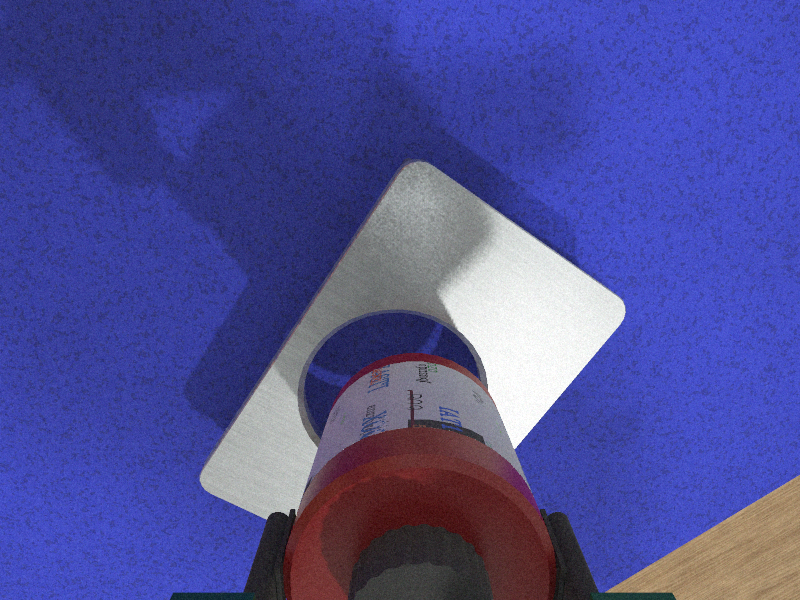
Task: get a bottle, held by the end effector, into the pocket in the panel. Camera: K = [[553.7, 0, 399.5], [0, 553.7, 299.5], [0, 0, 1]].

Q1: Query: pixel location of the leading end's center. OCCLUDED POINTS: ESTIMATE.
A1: (413, 434)
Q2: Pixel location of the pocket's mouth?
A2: (393, 398)
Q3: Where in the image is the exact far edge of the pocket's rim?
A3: (404, 472)
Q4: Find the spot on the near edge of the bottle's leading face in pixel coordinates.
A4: (404, 357)
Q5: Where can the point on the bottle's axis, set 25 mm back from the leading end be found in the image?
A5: (415, 471)
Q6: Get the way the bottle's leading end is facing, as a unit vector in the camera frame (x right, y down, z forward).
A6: [0.01, -0.21, 0.98]
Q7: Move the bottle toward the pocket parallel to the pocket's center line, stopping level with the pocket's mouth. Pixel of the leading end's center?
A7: (411, 417)
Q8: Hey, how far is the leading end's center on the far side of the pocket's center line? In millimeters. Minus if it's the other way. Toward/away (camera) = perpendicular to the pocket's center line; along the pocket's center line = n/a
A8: +9
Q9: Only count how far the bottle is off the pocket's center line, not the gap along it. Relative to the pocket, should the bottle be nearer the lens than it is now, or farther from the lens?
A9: Nearer
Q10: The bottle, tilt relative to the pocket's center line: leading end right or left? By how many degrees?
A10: 3° right
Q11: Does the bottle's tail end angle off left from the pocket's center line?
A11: Yes
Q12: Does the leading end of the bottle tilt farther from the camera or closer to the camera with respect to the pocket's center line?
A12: Farther
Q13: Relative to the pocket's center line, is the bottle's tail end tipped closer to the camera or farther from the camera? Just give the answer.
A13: Closer
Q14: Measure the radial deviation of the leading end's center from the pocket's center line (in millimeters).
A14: 10
